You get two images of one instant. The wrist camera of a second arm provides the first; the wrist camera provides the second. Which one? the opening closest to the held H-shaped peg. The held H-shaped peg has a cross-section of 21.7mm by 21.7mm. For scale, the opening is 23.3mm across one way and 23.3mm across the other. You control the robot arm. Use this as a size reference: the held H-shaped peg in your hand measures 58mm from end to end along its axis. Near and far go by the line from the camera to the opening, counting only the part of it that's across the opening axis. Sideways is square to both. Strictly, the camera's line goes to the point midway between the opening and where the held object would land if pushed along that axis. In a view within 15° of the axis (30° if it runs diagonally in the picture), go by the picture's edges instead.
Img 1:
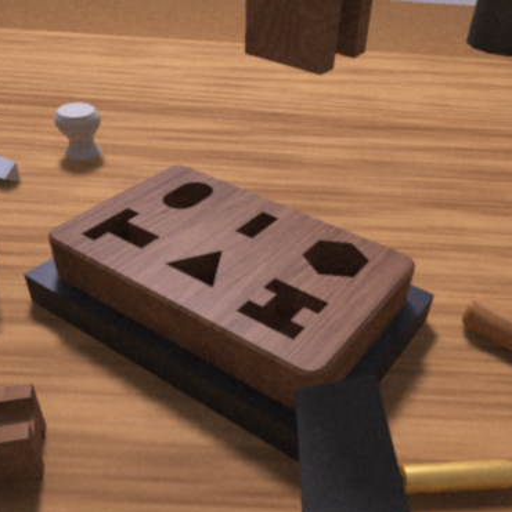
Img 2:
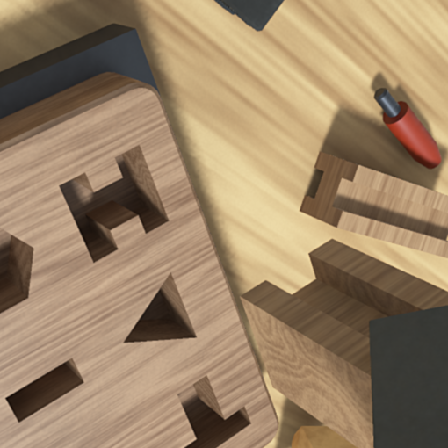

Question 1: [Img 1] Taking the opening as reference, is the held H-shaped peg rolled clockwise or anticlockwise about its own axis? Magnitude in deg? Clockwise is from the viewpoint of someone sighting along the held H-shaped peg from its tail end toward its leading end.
0.0 degrees
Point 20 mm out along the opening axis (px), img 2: [151, 224]
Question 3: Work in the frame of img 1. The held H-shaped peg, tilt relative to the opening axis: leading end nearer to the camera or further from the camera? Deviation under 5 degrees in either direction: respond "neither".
neither
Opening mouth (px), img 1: [283, 306]
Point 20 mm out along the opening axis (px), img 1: [287, 260]
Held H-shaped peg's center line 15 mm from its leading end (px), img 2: [350, 341]
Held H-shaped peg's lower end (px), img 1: [305, 53]
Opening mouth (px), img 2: [116, 204]
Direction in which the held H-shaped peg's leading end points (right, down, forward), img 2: [-0.61, -0.28, 0.74]
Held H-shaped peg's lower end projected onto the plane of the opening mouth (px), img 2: [116, 203]
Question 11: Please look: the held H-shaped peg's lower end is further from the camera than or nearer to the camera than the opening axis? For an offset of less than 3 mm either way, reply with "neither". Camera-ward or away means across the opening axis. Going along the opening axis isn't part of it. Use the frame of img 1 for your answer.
neither
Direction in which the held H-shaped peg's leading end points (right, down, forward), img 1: [-0.05, 0.74, 0.67]
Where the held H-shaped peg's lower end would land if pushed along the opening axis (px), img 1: [283, 307]
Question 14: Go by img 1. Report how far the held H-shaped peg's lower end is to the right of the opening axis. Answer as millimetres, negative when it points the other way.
0
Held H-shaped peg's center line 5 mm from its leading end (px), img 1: [307, 31]
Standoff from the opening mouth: 84 mm
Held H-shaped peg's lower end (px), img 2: [302, 313]
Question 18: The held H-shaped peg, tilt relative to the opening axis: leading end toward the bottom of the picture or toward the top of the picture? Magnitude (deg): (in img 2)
Down, 0.2 degrees
